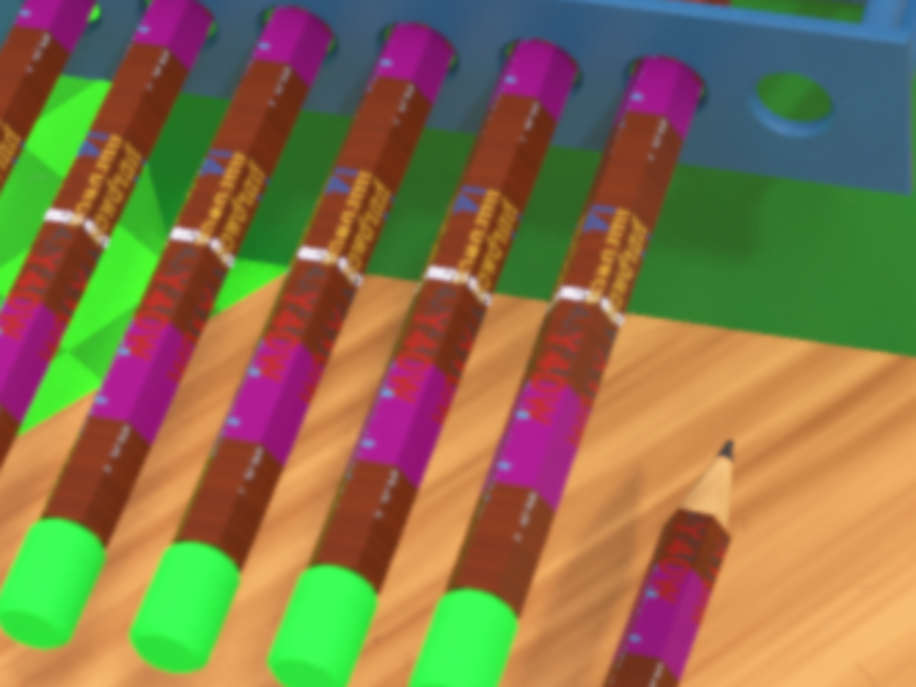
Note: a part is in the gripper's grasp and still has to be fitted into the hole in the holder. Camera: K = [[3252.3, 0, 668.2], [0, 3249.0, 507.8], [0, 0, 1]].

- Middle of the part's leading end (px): (730, 442)
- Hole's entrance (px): (791, 104)
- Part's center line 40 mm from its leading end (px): (653, 651)
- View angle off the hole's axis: 47.6 degrees
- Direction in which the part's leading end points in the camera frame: [0.28, -0.72, 0.63]
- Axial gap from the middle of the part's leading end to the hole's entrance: 16.5 mm
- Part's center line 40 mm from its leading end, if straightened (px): (661, 666)
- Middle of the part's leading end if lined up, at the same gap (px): (762, 194)
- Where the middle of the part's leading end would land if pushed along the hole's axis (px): (757, 355)
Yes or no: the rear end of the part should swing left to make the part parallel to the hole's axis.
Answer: No
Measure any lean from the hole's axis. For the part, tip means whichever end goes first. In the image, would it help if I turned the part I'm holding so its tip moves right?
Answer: No
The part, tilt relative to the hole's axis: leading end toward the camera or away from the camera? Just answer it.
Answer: Away
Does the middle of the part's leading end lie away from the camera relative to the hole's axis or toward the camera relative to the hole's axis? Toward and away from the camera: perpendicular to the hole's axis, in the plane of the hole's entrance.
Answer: Away
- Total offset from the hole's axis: 54.1 mm
